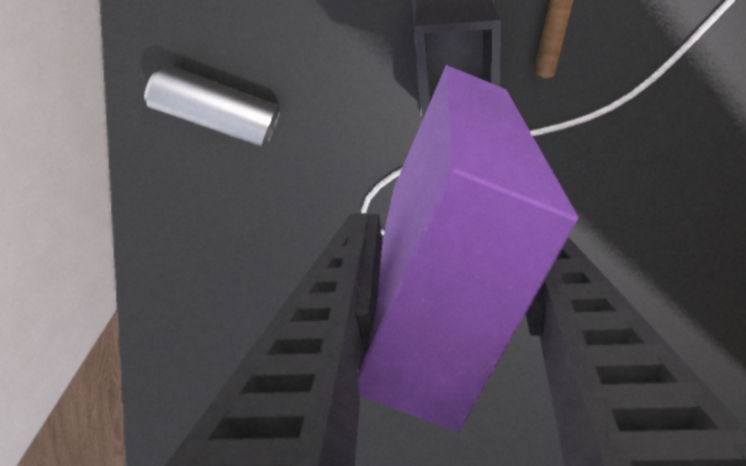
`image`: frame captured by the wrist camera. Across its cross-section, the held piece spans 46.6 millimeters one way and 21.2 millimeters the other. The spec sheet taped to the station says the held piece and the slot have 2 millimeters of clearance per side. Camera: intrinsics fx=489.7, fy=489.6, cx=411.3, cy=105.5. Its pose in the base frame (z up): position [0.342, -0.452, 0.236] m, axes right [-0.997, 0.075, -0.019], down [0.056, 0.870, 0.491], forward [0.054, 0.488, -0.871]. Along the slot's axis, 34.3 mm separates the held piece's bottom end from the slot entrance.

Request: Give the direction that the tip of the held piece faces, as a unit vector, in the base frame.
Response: [-0.02, 0.25, -0.97]
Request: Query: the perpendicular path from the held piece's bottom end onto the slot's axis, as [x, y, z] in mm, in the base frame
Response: [-6.2, -0.2, 0.0]
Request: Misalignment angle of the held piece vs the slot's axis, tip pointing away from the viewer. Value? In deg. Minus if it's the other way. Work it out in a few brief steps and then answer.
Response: Tip at [448, 139]
50 mm back along its center line: [451, 207]
If it were straight, that would be at [457, 249]
The difference has a component of 38.0 px toward the viewer
At about 3.05 px/mm, that's 38.0 / 3.05 = 12.5 mm
Its back end leans asin(12.5 / 50) = 14° that way, so its tip points away from the viewer
Final answer: 14
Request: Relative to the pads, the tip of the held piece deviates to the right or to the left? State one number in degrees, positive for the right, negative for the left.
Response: 1
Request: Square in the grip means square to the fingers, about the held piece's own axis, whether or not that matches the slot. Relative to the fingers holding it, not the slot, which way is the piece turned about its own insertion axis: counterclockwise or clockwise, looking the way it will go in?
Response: Clockwise
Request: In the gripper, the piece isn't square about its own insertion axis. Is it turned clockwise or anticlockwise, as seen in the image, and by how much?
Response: clockwise, 26°
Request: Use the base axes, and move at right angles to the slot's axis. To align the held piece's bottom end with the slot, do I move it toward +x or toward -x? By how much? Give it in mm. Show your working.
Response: Move to the right ≈ 6.2 mm, along [-1.00, -0.06, 0.00]
Move away from the viewer ≈ 0.2 mm, along [-0.06, 1.00, 0.00]
x: 6.2 × -1.0 + 0.2 × -0.06 = -6.2 mm
Final answer: -x, 6.2 mm
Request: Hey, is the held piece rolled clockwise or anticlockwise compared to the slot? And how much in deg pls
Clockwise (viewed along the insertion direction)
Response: clockwise, 26°
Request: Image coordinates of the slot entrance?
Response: [459, 90]
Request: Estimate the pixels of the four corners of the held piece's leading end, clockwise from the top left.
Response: [446, 66], [503, 89], [449, 206], [396, 185]
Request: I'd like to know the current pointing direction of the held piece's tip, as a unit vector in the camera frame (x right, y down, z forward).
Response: [0.06, -0.26, 0.96]
